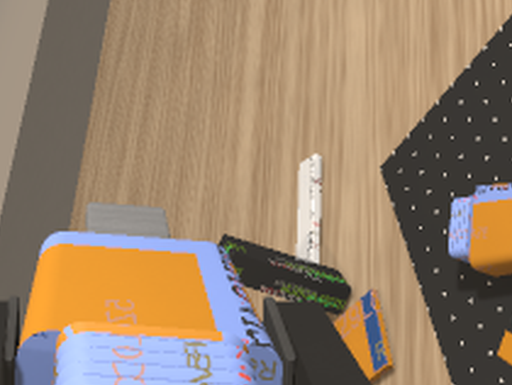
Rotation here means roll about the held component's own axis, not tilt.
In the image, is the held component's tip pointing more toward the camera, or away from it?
away

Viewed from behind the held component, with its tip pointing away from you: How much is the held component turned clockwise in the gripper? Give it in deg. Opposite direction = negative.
5
